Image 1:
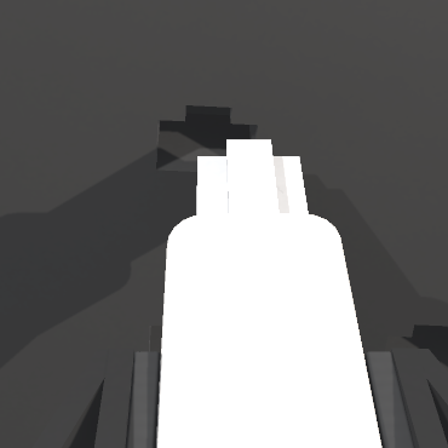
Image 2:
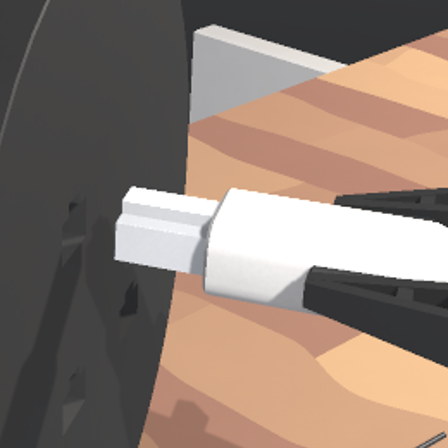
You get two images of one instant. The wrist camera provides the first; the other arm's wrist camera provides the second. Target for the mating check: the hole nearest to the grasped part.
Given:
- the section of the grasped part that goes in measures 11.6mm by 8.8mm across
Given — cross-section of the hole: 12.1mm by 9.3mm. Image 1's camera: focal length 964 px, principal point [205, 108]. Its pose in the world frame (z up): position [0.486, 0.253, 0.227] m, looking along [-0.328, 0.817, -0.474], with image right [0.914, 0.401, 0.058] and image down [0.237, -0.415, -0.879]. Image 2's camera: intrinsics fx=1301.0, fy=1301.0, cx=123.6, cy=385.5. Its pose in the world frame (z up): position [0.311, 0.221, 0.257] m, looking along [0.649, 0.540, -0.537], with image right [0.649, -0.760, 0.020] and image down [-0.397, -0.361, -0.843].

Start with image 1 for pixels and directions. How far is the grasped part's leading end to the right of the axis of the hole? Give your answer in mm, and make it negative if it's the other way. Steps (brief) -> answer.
Tip at [247, 179], hole at [206, 147]
Gap along the axis ≈ 6.8 mm
Pushed straight in, it lands at [245, 148]
Its miss has a component of 39.2 px right
Scale that way ≈ 8.2 px/mm
Offset = 39.2 / 8.2 = 4.8 mm
So: 4.8
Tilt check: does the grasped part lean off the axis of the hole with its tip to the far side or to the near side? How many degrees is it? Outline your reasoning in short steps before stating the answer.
If it were straight, the grasped part would be seen about 33° from end-on
It's seen about 34° from end-on
Its back end leans 34 - 33 = 1° to the far side, so its tip points to the near side
So: Near side, 1°
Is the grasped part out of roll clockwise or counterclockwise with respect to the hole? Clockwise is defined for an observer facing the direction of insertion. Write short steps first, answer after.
Across its tip, its midline runs from [197, 179] to [297, 179]
Matched to the hole, that would run from [197, 176] to [297, 181]
So it's rolled about 3° counterclockwise
So: Counterclockwise
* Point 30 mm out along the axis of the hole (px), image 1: [206, 309]
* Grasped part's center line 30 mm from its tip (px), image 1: [260, 369]
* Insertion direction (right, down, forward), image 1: [0.00, -0.47, 0.88]
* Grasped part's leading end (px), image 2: [124, 224]
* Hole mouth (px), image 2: [74, 231]
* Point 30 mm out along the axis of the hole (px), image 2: [260, 259]
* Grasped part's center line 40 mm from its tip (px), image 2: [374, 268]
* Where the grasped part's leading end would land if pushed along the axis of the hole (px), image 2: [84, 218]
